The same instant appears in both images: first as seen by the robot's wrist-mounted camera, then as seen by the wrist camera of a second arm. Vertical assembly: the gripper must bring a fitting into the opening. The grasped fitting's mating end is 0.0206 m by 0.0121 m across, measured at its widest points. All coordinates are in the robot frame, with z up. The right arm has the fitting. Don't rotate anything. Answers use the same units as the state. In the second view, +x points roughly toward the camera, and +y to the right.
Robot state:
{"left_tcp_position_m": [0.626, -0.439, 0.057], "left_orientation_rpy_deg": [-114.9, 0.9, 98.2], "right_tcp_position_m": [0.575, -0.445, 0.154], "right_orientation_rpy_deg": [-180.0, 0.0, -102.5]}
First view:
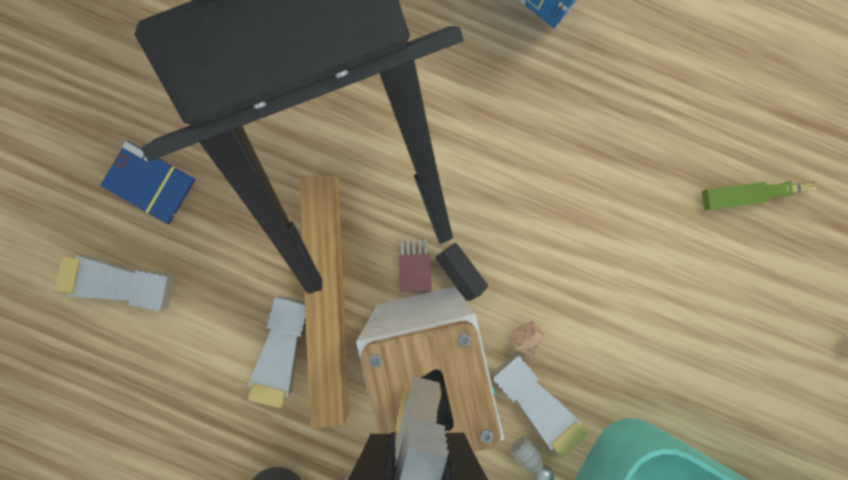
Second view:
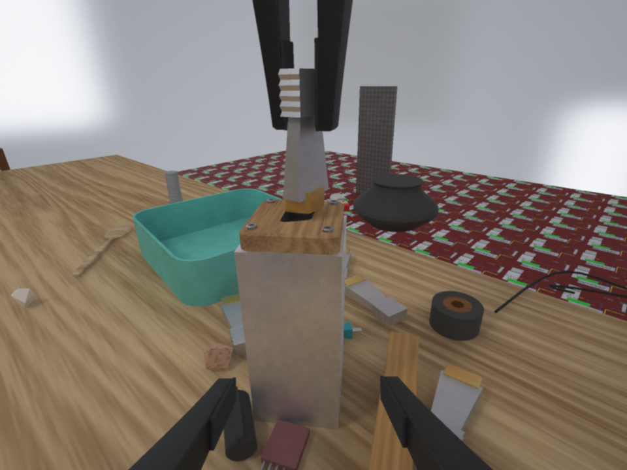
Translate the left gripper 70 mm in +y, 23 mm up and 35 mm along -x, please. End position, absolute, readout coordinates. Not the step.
[0.591, -0.369, 0.080]
